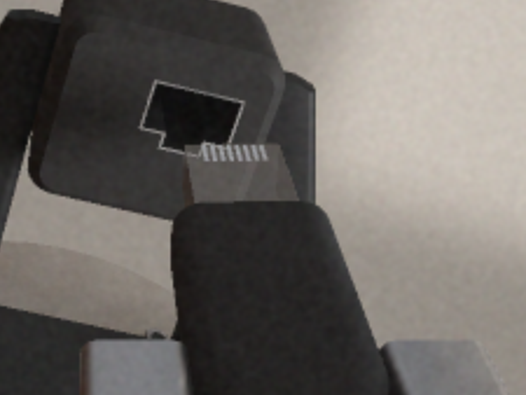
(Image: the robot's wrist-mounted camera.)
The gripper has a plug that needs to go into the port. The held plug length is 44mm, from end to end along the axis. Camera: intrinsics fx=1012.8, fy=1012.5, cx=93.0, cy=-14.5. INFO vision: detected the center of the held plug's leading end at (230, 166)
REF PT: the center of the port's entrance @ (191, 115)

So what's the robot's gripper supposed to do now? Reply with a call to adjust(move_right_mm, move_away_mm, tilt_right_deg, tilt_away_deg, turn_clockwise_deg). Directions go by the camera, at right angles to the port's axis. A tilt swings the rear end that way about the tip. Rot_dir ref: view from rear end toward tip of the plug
adjust(-3.4, -1.6, 0, -2, 15)
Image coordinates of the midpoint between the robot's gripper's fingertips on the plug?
(278, 381)
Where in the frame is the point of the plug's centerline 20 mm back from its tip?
(256, 271)
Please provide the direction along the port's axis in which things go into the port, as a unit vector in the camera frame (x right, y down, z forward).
[0.00, -0.36, 0.93]
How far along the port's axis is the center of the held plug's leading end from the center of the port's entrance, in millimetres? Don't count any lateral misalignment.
12 mm
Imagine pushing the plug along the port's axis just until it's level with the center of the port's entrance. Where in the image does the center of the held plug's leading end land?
(219, 120)
